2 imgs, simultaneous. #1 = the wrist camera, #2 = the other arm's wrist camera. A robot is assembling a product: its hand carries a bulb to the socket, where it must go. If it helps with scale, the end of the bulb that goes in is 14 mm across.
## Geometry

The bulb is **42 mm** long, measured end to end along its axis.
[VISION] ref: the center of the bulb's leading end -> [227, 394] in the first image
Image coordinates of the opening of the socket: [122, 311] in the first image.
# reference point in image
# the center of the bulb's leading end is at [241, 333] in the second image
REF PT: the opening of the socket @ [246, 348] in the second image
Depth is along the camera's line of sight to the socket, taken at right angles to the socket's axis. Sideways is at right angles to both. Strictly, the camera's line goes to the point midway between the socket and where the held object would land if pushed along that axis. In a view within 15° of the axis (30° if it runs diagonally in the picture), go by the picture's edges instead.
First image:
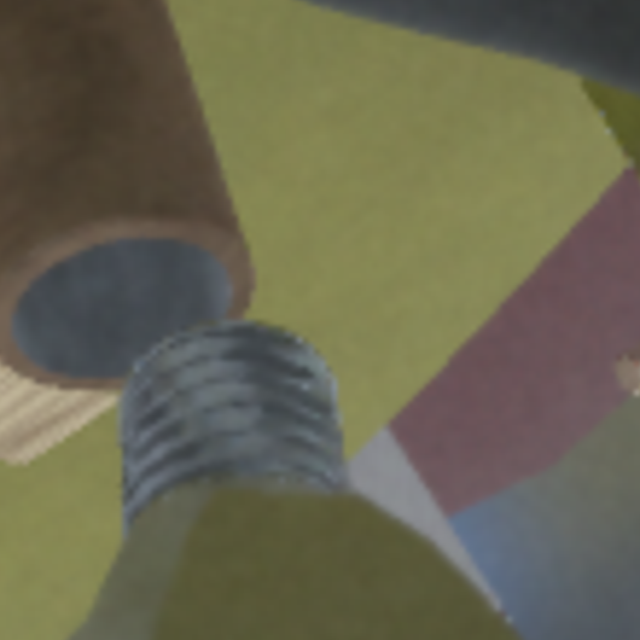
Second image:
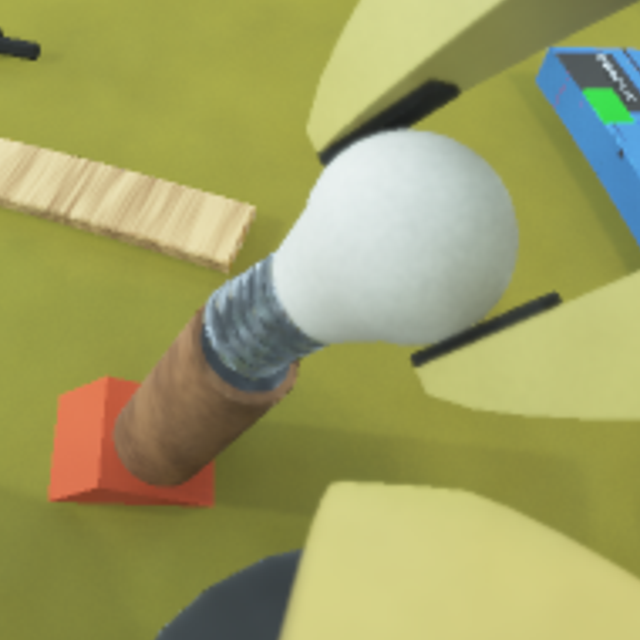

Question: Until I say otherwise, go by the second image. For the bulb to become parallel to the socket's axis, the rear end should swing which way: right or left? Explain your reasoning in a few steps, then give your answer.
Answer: Leading end at [241, 333]
30 mm back along its center line: [414, 235]
If it were straight, that would be at [360, 201]
The difference has a component of 63.0 px right
At about 9.05 px/mm, that's 63.0 / 9.05 = 7.0 mm
Its rear end leans asin(7.0 / 30) = 13° that way, so its leading end points left
=> Left
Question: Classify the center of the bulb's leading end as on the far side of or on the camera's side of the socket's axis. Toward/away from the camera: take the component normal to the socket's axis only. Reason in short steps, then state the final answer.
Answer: The second image: leading end at [241, 333], socket at [246, 348]
The first image: leading end at [227, 394], socket at [122, 311]
Let g be the gap along the axis, d the offset away from the second image's camera, and s the offset to the right in the second image
s ≈ -2.0 mm
In the second image it looks 1.0 mm out along the axis: 0.64 g + 0.77 d + 0.01 s = 1.0
In the first image it looks 5.1 mm across the axis (right is positive): -0.99 d - 0.12 s = 5.1
Solving: g = 7.5 mm, d = -4.9 mm
=> Camera's side
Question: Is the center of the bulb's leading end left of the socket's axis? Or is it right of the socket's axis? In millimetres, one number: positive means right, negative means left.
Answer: -2.0
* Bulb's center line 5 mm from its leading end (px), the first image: [231, 449]
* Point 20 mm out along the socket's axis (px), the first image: [189, 569]
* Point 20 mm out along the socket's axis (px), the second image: [314, 276]
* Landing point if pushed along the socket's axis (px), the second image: [218, 358]
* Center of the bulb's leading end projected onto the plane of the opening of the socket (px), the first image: [200, 304]
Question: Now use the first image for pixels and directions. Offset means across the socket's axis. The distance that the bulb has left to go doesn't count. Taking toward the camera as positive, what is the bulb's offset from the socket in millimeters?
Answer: -1.5 mm
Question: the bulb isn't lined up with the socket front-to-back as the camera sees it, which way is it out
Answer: back, away from the camera
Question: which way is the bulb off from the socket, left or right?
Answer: right
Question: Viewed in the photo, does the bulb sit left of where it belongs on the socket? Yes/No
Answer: No
